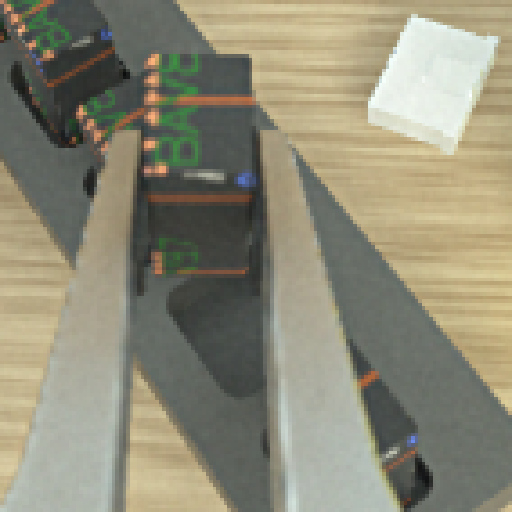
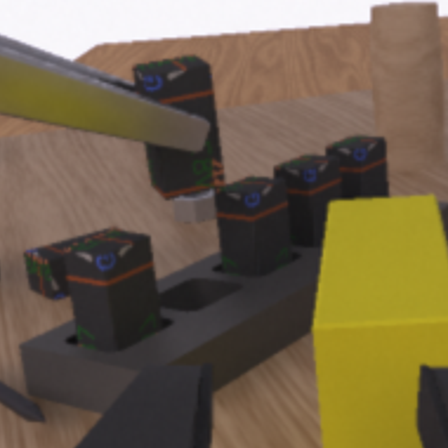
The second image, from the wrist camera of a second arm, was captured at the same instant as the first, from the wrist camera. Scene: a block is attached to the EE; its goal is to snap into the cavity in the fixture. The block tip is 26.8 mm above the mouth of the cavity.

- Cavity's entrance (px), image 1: (244, 319)
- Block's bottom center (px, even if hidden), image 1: (199, 222)
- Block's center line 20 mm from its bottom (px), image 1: (199, 155)
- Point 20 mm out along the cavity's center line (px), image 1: (233, 262)
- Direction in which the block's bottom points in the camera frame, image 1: [0.00, 0.46, 0.89]
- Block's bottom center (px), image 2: (188, 186)
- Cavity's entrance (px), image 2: (194, 294)
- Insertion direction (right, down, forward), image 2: [0.07, 0.95, 0.31]
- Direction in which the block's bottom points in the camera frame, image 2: [0.08, 0.91, 0.42]
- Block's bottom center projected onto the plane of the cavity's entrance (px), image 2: (200, 287)
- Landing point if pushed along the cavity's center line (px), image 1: (217, 302)

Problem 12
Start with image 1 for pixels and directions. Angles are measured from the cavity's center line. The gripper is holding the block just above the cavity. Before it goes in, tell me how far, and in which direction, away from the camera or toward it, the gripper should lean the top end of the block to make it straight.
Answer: 4 degrees, away from the camera

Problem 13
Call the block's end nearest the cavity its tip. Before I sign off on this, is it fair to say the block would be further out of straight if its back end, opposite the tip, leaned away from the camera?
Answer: No

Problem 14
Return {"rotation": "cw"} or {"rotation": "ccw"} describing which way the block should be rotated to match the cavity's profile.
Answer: {"rotation": "ccw"}

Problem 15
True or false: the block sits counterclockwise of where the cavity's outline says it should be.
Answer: False.

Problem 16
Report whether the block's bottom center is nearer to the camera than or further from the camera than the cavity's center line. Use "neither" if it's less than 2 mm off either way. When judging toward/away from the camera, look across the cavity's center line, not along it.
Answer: Further

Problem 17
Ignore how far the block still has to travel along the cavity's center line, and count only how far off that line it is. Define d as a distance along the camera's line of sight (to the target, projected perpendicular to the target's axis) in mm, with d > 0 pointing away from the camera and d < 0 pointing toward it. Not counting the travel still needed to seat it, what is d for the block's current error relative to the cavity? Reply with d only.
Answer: 4
